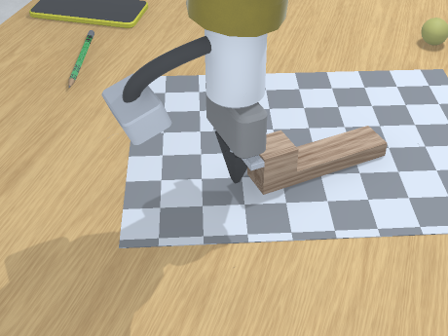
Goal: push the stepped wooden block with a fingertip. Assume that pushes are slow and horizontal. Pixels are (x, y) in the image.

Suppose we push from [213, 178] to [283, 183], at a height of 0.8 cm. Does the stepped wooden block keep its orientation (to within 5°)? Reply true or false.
false
